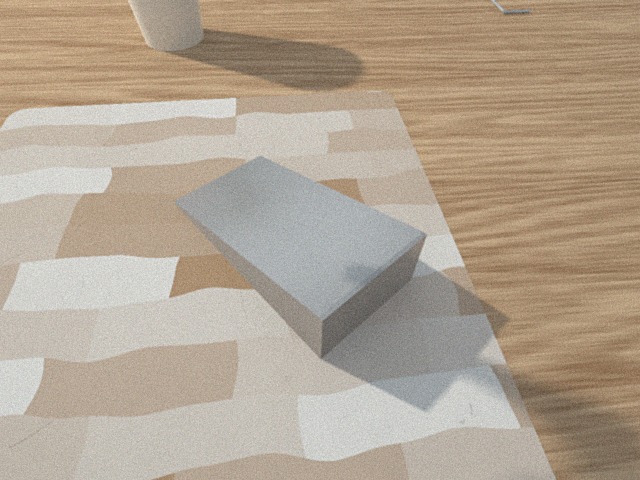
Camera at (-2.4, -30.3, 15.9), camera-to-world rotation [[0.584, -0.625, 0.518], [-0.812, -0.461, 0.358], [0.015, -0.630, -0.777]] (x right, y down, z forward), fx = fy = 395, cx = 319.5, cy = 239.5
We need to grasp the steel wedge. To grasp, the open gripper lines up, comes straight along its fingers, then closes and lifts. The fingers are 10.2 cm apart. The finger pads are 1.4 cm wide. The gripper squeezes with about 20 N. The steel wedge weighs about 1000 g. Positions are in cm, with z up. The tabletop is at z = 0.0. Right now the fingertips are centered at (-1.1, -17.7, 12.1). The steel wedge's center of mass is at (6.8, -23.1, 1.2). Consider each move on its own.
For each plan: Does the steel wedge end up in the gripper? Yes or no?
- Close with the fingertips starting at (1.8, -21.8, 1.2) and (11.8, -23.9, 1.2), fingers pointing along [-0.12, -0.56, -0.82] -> Yes
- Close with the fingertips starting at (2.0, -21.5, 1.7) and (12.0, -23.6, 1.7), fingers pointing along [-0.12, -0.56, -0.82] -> Yes
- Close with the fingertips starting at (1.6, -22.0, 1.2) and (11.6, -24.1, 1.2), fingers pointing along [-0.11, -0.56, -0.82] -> Yes
